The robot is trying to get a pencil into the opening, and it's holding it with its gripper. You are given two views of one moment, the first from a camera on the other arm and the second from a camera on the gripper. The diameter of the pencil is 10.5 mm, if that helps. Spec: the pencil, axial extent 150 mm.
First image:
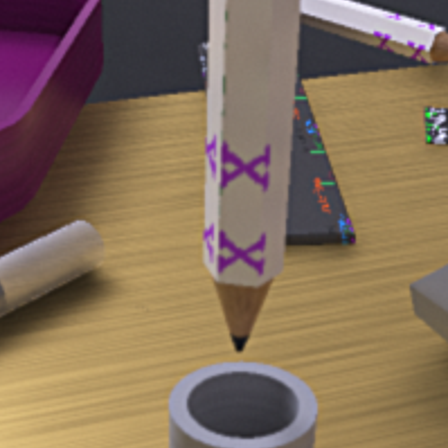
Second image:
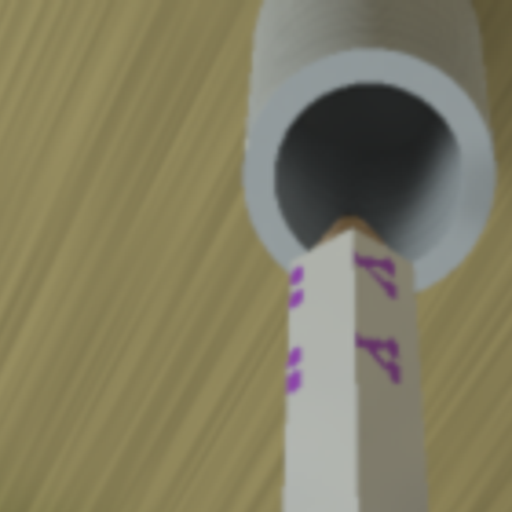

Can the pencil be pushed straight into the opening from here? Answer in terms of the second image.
Yes. It's lined up and straight, so slide it straight in.
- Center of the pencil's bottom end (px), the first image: [239, 350]
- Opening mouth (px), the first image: [243, 403]
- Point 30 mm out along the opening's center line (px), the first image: [252, 210]
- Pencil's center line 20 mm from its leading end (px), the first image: [245, 220]
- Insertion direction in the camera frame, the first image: [-0.04, 0.82, 0.57]
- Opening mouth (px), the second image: [369, 181]
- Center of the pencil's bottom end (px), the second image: [350, 217]
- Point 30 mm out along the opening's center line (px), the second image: [372, 363]
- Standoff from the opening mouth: 8.0 mm
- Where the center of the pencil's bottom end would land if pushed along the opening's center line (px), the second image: [350, 173]
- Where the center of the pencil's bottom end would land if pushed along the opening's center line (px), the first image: [237, 397]
